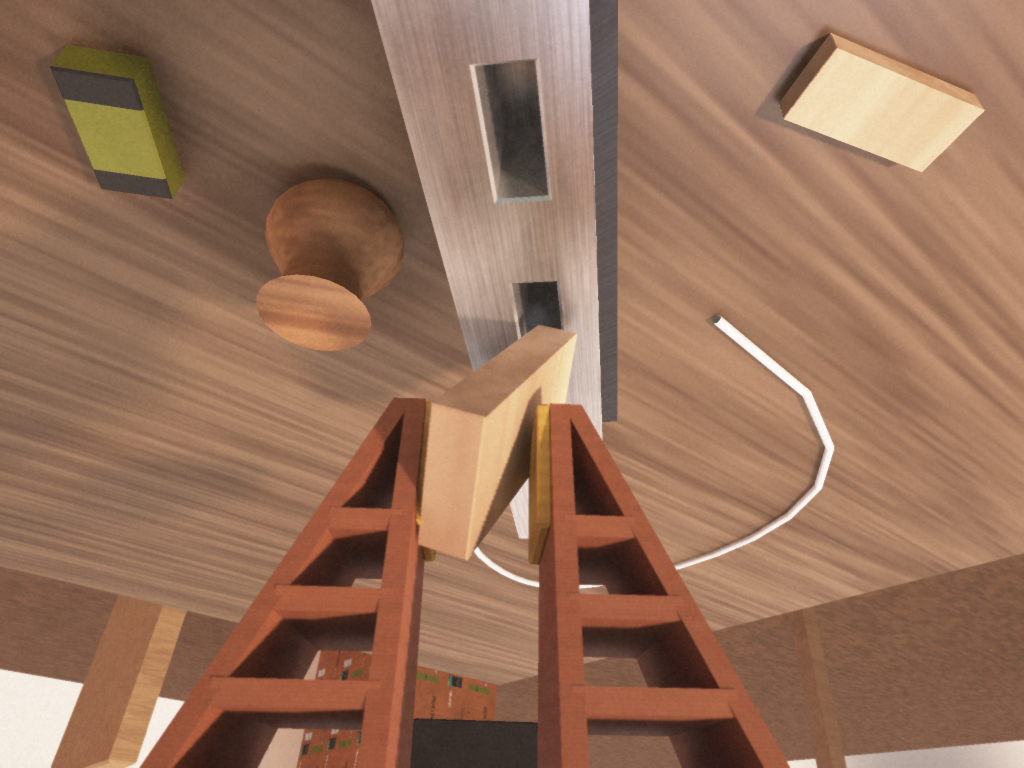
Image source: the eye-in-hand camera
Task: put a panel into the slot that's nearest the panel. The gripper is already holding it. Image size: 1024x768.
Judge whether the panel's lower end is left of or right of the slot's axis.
Right

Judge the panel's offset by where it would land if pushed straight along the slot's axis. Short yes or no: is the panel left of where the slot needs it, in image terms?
No

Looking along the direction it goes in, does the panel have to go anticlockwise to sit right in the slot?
Yes

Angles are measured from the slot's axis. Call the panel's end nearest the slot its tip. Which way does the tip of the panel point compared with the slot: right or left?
Right

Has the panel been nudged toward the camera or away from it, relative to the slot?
Away from it

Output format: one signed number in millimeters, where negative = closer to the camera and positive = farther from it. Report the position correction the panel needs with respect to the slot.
-6.9

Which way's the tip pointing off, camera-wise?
Away from the camera.

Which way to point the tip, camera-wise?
Toward the camera.
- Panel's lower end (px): (549, 381)
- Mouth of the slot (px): (539, 324)
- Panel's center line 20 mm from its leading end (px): (507, 424)
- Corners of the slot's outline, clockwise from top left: (511, 285), (556, 283), (564, 359), (524, 360)
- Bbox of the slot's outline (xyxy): [511, 283, 564, 360]
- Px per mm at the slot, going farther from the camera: 4.3
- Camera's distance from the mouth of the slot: 10.6 cm
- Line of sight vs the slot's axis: 49 degrees
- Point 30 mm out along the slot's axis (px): (532, 501)
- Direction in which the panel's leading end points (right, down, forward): [0.32, -0.29, 0.90]
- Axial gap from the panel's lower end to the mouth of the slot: 5.7 mm
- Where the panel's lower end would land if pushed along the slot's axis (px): (550, 353)
